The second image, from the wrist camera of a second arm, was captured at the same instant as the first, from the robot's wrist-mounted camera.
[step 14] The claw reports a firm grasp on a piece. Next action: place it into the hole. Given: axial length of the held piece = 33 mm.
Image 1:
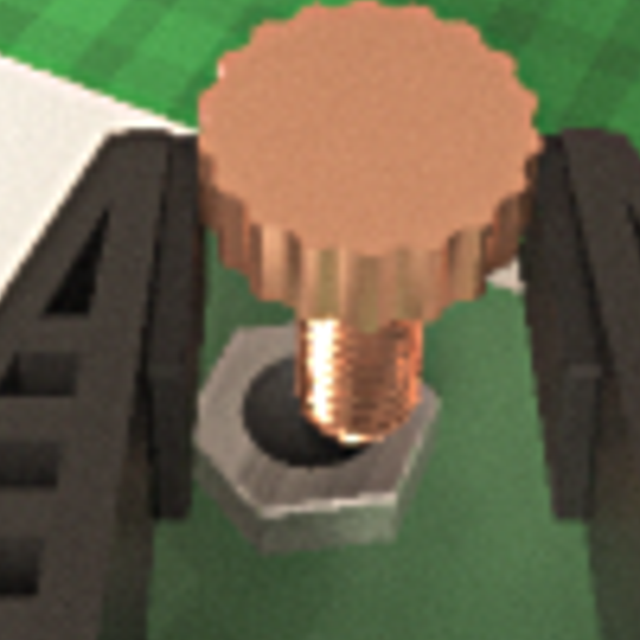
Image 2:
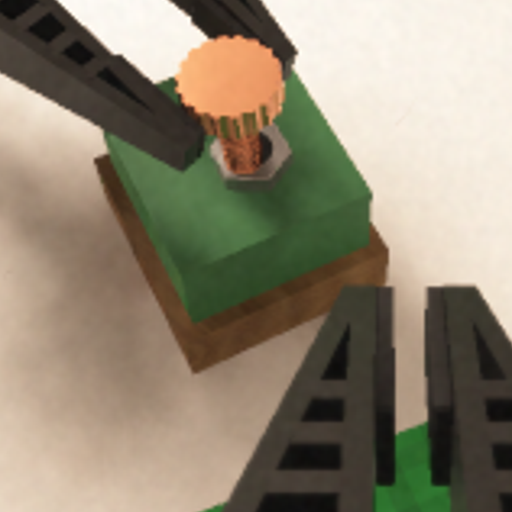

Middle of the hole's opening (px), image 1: (312, 409)
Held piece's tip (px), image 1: (358, 392)
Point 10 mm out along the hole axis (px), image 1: (312, 331)
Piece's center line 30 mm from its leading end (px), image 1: (367, 150)
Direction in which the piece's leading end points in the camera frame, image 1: [-0.01, 0.71, 0.71]
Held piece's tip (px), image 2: (244, 160)
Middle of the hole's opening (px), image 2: (250, 148)
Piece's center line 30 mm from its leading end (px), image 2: (230, 84)
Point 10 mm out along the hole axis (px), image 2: (247, 125)
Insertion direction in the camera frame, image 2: [-0.05, 0.51, 0.86]
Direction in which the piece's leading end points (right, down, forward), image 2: [-0.01, 0.53, 0.85]
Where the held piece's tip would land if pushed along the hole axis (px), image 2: (244, 160)
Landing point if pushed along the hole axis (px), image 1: (357, 395)

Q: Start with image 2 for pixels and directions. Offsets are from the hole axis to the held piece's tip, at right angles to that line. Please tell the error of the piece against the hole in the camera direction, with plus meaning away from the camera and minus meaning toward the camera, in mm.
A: -3.5 mm

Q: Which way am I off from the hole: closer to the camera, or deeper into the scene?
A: Closer to the camera.

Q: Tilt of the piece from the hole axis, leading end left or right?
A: Right

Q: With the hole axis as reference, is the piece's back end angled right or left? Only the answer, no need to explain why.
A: Left

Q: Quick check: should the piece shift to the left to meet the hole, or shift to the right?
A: It should shift to the right.

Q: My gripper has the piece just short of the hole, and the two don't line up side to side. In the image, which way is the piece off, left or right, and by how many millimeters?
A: Left, 1.9 mm

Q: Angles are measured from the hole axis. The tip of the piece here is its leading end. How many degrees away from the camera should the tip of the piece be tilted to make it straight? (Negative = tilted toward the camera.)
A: 2°

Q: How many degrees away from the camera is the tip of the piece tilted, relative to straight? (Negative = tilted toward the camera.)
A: -2°
